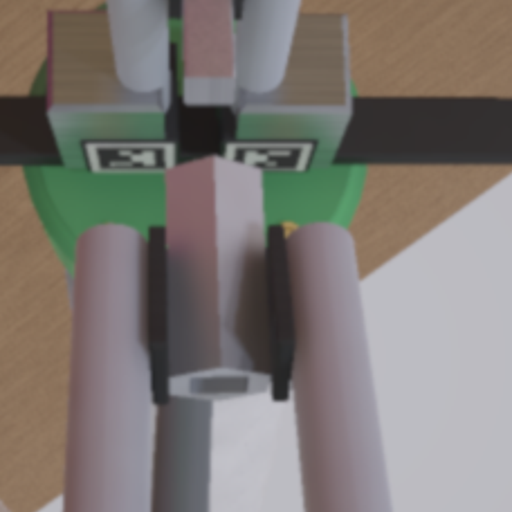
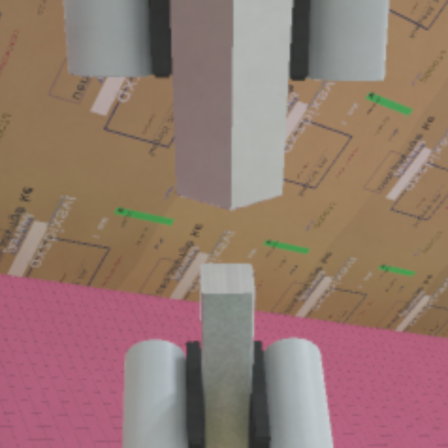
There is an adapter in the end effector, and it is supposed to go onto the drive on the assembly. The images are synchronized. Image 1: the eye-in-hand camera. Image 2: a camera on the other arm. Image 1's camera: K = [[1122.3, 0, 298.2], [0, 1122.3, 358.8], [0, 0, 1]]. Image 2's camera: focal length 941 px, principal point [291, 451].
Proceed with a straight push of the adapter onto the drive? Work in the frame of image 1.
Yes. It's lined up and straight, so slide it straight on.
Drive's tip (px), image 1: [209, 90]
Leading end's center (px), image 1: [212, 180]
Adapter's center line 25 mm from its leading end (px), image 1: [219, 374]
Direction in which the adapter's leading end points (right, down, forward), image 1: [-0.05, -0.95, 0.31]
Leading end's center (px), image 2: [228, 182]
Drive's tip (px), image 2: [227, 278]
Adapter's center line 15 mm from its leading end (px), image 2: [229, 43]
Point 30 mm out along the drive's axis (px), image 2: [229, 17]
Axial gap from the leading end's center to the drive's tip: 13 mm
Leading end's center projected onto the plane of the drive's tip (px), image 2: [227, 278]
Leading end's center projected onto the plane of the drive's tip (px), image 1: [209, 90]
